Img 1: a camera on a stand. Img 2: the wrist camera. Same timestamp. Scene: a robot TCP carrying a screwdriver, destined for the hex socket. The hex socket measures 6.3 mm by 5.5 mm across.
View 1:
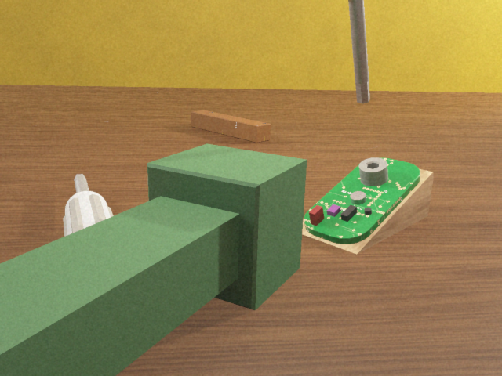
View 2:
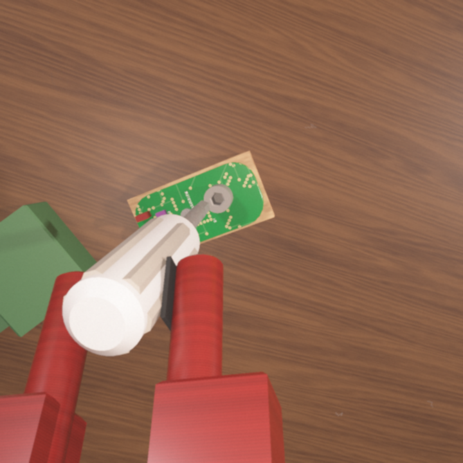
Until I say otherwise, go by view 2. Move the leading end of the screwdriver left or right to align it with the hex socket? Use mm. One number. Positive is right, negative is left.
0.2
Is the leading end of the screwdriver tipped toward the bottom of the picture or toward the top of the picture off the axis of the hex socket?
up
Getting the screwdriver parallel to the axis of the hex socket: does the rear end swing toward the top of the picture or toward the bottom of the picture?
up
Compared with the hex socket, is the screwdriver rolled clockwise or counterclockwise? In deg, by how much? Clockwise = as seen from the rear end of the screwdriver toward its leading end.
12° clockwise
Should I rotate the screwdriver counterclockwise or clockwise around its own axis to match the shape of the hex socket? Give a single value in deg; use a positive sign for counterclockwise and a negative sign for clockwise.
12
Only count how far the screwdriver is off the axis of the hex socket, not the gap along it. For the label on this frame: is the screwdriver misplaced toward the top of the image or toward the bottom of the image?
Top
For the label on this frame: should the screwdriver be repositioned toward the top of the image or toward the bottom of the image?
Bottom
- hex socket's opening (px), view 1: (372, 164)
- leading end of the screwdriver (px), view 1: (363, 101)
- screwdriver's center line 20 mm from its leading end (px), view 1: (360, 59)
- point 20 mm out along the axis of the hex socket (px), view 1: (369, 128)
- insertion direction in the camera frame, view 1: [0.21, 0.83, 0.52]
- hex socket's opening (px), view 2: (217, 199)
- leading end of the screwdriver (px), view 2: (203, 206)
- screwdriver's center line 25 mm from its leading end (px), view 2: (190, 221)
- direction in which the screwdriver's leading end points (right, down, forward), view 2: [0.14, -0.27, 0.95]
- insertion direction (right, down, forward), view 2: [0.14, -0.23, 0.96]
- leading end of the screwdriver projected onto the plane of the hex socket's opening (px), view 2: (216, 194)
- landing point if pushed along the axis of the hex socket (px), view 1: (369, 163)
